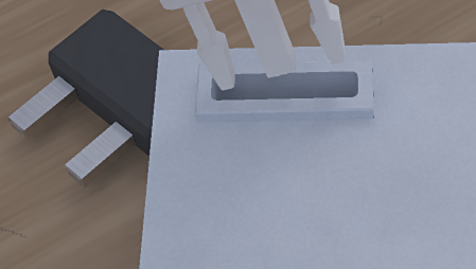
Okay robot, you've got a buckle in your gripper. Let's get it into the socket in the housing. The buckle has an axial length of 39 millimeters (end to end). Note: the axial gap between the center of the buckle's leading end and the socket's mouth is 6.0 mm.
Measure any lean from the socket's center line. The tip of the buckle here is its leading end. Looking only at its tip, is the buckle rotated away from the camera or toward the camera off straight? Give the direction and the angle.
Toward the camera, 13°
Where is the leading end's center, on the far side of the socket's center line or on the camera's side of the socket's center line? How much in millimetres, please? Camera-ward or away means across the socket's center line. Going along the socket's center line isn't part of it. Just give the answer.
Far side, 0.3 mm
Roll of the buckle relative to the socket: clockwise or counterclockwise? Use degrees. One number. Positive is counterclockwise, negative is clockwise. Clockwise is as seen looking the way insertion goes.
+3
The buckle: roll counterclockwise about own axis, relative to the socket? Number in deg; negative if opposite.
+3
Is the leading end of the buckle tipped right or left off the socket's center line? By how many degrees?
Right, 12°
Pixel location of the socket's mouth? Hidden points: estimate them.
[284, 85]
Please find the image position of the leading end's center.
[282, 67]
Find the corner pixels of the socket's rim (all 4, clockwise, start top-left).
[212, 74], [357, 71], [358, 97], [210, 100]
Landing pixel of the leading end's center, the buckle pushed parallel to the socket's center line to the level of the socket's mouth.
[284, 84]
